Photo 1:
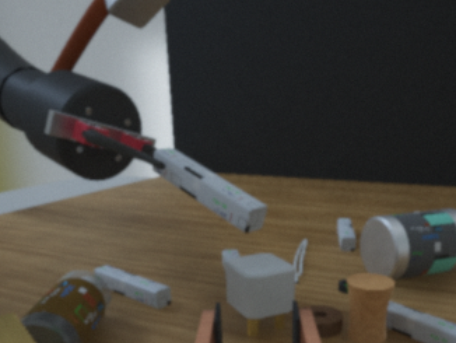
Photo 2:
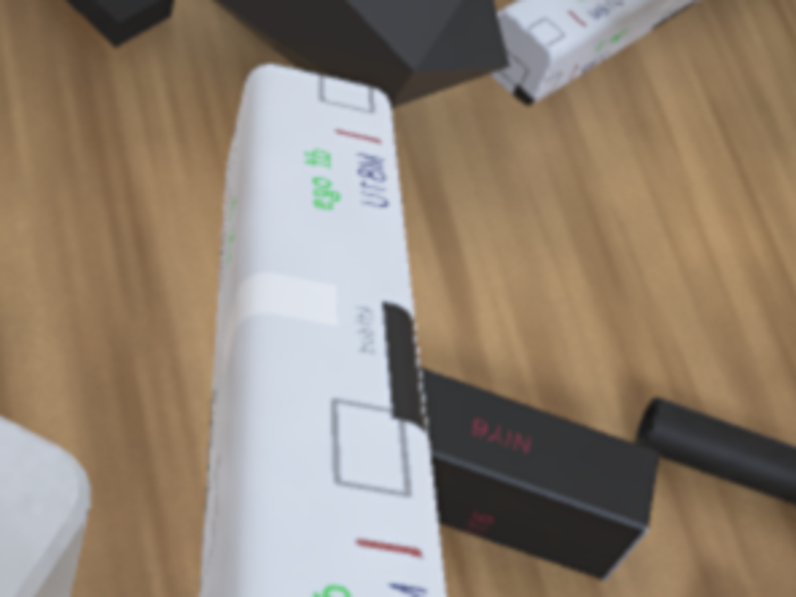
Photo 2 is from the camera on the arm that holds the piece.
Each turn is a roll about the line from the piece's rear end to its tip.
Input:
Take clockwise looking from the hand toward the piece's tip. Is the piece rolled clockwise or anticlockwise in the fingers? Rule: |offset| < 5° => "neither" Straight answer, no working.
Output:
Clockwise
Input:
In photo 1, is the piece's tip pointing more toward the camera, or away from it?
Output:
Toward
